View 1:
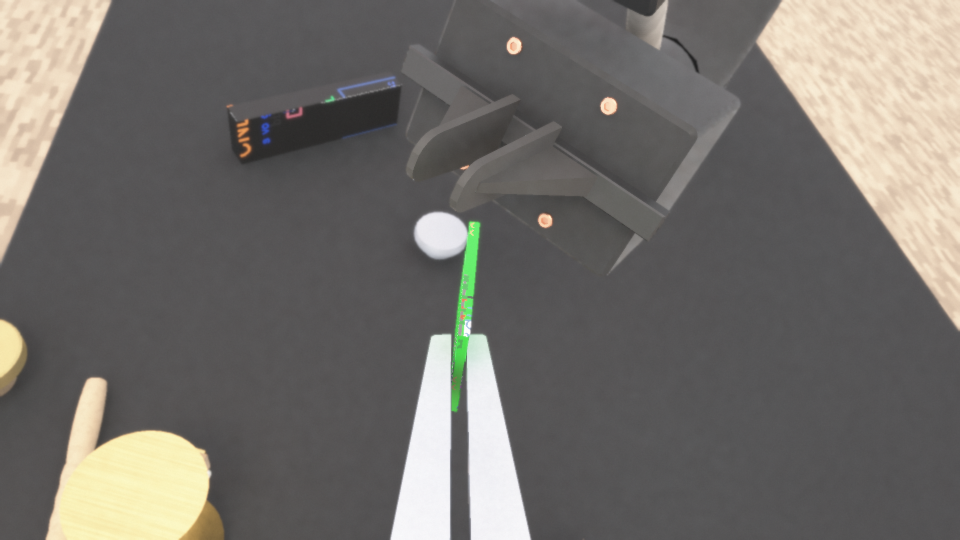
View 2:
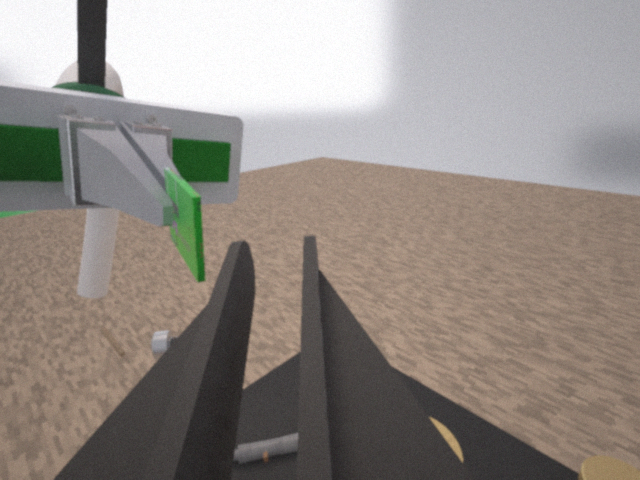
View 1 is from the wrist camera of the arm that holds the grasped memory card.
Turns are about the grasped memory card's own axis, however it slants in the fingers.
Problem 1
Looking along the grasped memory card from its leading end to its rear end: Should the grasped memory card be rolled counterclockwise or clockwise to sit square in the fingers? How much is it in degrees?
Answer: clockwise, 6°
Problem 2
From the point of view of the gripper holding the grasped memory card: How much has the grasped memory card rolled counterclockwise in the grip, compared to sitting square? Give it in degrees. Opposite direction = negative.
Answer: -6
